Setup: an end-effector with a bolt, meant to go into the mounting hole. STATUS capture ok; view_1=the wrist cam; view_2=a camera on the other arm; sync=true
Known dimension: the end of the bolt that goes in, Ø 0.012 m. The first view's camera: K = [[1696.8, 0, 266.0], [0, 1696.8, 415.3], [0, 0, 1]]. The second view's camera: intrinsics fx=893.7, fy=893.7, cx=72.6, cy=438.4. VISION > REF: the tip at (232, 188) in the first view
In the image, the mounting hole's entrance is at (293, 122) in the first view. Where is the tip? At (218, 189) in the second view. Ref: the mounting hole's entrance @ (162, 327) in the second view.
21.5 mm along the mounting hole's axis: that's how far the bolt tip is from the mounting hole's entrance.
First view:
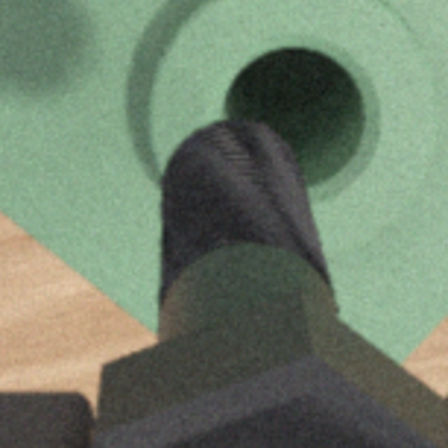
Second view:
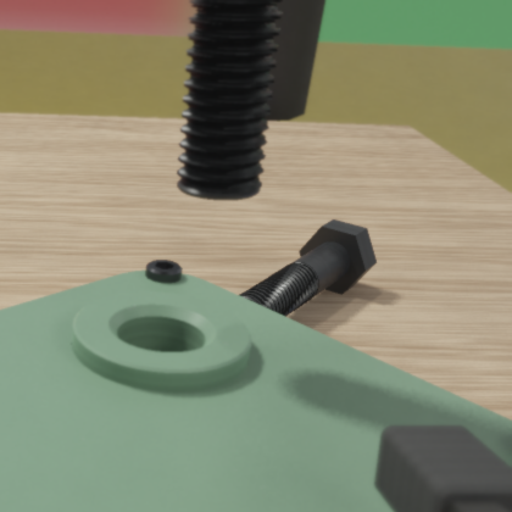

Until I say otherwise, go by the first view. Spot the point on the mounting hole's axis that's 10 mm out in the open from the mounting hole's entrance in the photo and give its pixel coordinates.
(296, 146)

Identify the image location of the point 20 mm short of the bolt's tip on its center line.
(241, 267)

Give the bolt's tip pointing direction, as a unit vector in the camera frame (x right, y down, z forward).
[-0.05, -0.41, 0.91]

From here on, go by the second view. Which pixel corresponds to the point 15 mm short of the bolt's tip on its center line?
(229, 74)

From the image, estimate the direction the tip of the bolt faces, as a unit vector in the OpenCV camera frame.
[-0.01, 0.86, 0.51]

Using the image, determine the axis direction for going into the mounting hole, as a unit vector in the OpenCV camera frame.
[-0.05, 0.83, 0.55]

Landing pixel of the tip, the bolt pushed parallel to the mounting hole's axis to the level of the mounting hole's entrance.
(198, 329)

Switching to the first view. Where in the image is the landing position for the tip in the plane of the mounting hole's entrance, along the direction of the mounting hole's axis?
(234, 130)

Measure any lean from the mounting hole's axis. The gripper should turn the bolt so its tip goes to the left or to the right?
So the tip goes to the right.

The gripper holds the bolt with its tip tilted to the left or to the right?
The tip is tilted to the left.

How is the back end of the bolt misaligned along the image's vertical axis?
Tilted down

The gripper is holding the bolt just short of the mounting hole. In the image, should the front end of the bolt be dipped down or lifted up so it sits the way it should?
down

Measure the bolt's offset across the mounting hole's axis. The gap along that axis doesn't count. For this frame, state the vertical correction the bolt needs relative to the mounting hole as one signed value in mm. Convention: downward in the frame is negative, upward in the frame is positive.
+1 mm

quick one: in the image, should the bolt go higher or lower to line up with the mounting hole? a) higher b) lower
a
